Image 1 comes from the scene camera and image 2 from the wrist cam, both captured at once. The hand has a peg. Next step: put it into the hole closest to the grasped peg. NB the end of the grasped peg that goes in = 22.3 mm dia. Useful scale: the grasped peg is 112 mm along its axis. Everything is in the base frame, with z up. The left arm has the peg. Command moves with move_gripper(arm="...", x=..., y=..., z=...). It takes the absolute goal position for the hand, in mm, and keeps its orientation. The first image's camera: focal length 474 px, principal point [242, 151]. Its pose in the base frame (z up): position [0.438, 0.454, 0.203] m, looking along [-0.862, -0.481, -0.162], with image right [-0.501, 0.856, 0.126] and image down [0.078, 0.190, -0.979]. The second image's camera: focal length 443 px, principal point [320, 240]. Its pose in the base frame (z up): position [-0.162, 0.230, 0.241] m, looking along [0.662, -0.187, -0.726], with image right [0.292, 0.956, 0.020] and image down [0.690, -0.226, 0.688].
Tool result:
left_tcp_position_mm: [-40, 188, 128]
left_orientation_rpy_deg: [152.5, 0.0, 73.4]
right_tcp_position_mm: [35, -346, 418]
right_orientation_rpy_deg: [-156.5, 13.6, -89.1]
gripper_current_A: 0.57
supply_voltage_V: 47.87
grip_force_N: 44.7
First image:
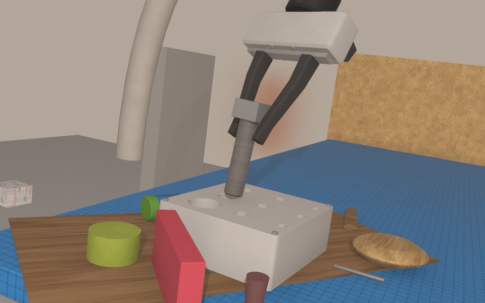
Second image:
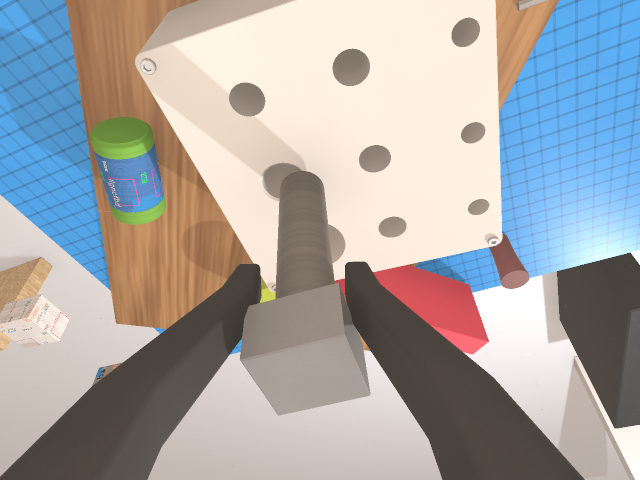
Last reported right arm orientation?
[-156.5, 13.6, -89.1]
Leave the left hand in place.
move_gripper(arm="left", x=-40, y=188, z=128)
